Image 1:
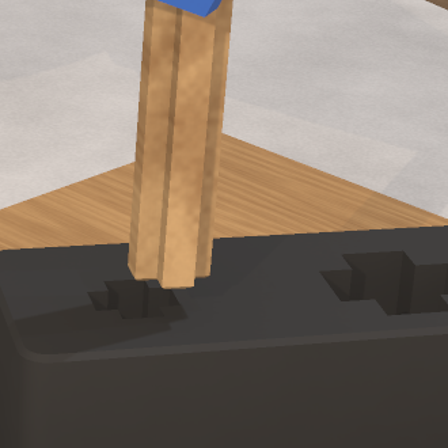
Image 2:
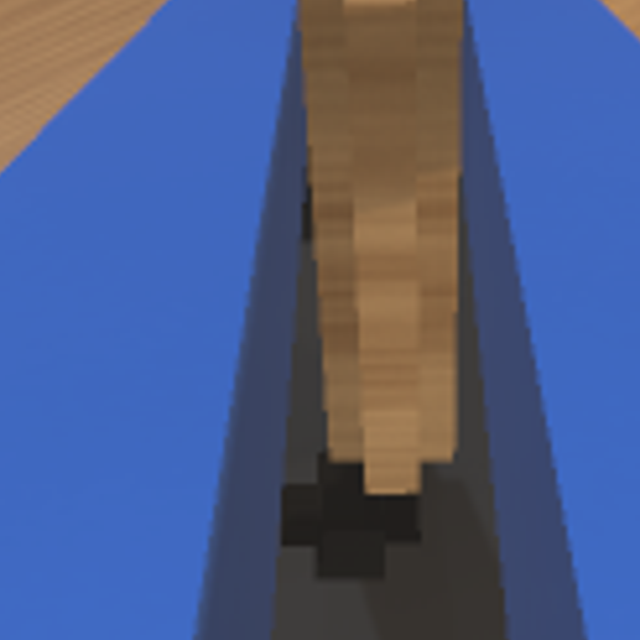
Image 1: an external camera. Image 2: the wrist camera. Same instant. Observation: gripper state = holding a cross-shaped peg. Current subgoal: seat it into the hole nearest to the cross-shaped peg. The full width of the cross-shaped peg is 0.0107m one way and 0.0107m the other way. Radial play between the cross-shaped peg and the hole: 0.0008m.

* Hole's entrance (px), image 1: (133, 298)
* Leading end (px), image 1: (168, 273)
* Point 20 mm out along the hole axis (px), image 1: (141, 169)
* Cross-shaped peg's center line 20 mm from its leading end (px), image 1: (178, 140)
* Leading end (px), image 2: (391, 440)
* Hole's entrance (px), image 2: (350, 513)
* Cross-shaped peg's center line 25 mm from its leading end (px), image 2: (387, 267)
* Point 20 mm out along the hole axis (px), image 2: (345, 388)
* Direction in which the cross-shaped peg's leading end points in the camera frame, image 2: [0.02, 0.75, 0.67]
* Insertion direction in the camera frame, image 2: [0.01, 0.74, 0.68]
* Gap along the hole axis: 5.5 mm
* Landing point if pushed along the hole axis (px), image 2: (391, 472)
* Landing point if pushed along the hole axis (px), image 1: (166, 308)
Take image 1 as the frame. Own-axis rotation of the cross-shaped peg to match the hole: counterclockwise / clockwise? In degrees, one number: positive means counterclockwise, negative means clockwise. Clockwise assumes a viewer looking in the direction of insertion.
1
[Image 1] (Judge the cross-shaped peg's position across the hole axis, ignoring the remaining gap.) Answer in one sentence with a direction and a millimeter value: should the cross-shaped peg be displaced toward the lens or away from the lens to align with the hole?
It should be displaced 2.6 mm away from the lens.
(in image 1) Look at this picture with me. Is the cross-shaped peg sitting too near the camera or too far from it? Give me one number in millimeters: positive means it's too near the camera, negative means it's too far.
+2.6 mm
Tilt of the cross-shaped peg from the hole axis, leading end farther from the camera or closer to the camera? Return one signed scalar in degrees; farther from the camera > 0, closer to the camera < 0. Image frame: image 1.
-1
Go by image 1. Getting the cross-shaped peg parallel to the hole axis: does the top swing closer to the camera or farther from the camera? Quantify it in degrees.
1° closer
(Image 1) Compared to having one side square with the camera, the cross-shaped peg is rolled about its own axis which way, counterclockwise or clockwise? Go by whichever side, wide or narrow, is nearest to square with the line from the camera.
Counterclockwise
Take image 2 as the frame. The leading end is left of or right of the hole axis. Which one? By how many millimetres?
3.8 mm right
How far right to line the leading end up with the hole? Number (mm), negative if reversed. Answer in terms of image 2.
-3.8
